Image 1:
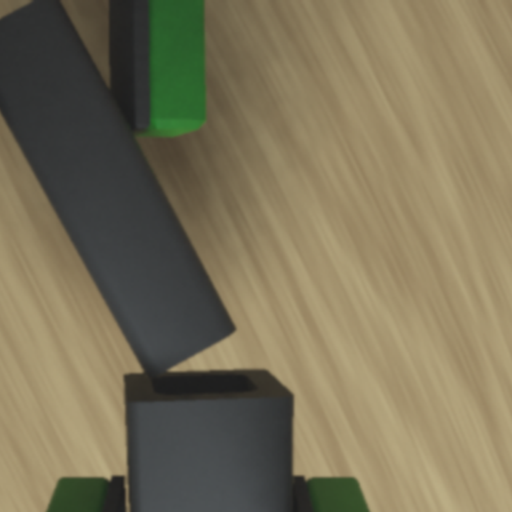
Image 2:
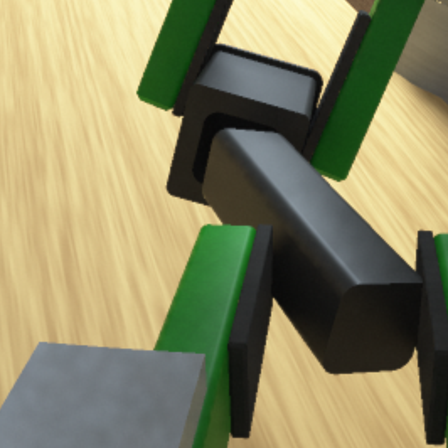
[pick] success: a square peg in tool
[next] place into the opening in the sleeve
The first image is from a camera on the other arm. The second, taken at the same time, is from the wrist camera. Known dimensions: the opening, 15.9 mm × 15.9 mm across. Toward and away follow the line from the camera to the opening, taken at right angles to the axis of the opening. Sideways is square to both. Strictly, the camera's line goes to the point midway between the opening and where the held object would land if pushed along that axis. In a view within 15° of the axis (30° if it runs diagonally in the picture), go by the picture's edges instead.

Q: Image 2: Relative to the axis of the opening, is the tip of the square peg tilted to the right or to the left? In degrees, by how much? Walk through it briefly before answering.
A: Tip at (244, 167)
50 mm back along its center line: (357, 304)
If it were straight, that would be at (202, 289)
The difference has a component of 154.0 px to the right
At about 6.85 px/mm, that's 154.0 / 6.85 = 22.5 mm
Its tail end leans asin(22.5 / 50) = 27° that way, so its tip points to the left
Final answer: 27 deg left

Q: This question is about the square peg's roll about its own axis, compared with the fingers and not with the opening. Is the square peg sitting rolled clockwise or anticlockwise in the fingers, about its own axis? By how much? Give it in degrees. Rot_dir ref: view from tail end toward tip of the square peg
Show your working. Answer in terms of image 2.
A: Across its tip, its midline runs from (235, 203) to (252, 130)
Square in the fingers, that would run from (244, 202) to (243, 131)
So it's rolled about 14° clockwise
Final answer: 14 deg clockwise

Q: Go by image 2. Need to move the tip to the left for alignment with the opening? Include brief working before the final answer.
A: Tip at (244, 167), opening at (236, 155)
Gap along the axis ≈ 5.9 mm
Pushed straight in, it lands at (247, 157)
Its miss has a component of 11.4 px to the right
Scale that way ≈ 4.99 px/mm
Offset = 11.4 / 4.99 = 2.3 mm
Final answer: Yes
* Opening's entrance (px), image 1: (202, 383)
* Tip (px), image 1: (187, 347)
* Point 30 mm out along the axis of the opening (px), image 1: (199, 191)
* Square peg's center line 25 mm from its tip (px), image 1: (110, 205)
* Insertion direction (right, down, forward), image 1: [0.01, 0.97, 0.24]
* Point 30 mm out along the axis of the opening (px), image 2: (213, 215)
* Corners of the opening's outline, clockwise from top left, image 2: (207, 108), (284, 130), (264, 201), (189, 180)
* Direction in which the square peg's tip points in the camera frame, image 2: [-0.44, -0.40, 0.80]
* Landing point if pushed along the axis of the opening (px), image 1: (188, 384)
